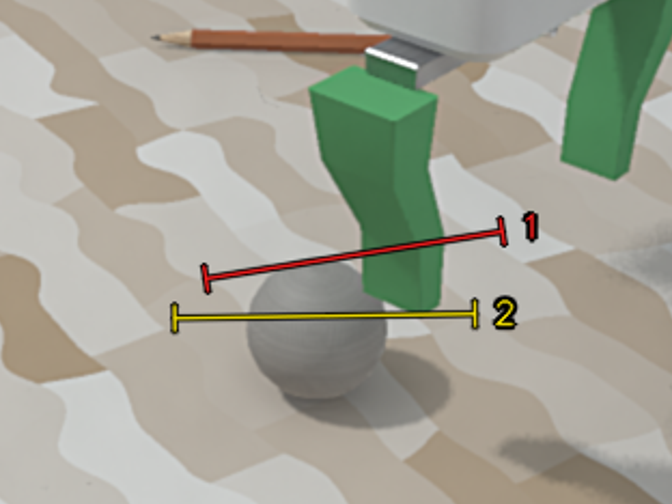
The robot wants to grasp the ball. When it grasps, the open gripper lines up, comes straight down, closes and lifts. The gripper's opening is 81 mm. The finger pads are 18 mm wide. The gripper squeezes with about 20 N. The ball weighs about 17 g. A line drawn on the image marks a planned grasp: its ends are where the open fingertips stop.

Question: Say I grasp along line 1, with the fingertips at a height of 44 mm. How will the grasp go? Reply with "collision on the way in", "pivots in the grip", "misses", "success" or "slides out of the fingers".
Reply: misses
